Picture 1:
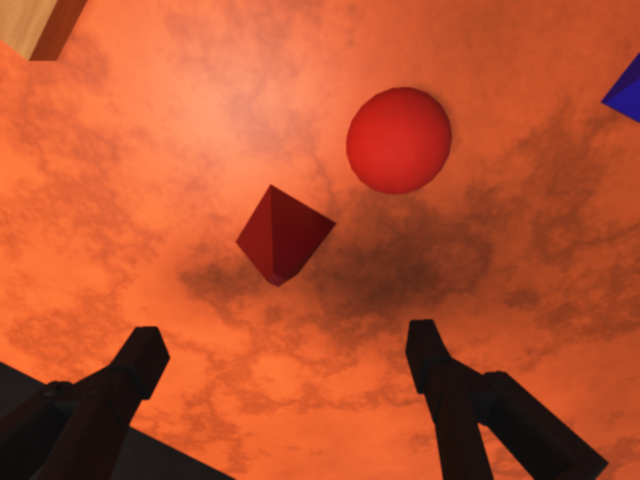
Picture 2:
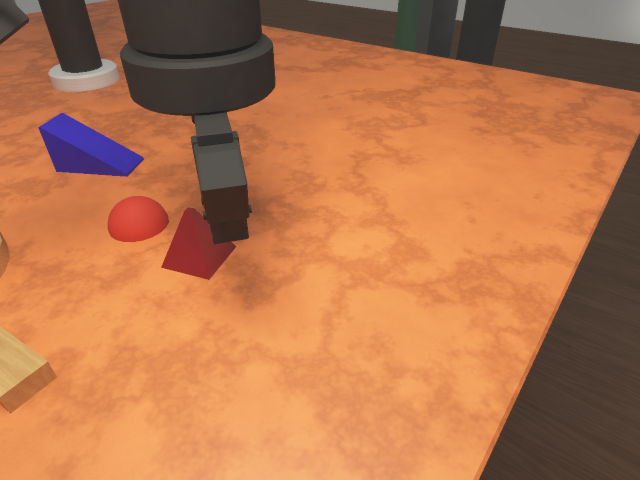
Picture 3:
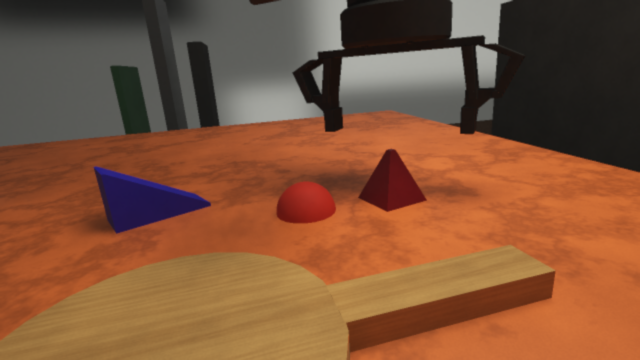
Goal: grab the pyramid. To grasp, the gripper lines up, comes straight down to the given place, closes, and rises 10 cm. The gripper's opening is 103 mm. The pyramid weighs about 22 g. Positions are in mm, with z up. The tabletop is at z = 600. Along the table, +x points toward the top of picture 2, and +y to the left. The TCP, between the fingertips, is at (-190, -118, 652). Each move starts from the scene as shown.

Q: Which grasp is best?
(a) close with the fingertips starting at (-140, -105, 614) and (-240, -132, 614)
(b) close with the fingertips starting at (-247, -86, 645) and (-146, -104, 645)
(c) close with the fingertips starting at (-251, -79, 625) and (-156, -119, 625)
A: (c)

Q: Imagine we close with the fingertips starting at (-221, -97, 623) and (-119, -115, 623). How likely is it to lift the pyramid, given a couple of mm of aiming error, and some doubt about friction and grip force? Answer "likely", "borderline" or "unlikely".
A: likely

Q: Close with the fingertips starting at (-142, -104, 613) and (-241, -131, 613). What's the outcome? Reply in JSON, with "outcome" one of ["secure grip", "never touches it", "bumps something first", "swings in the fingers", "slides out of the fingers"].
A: {"outcome": "slides out of the fingers"}

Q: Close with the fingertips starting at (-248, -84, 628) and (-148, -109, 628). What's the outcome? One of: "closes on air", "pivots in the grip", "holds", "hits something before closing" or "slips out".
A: holds

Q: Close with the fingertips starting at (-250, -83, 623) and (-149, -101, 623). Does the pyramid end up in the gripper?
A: Yes

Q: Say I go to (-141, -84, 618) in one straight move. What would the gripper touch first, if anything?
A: The pyramid

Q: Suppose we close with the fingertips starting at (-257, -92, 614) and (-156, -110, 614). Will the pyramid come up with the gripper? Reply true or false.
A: true

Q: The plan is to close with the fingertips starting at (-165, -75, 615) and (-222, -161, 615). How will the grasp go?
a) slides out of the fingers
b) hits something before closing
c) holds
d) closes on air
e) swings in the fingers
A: c
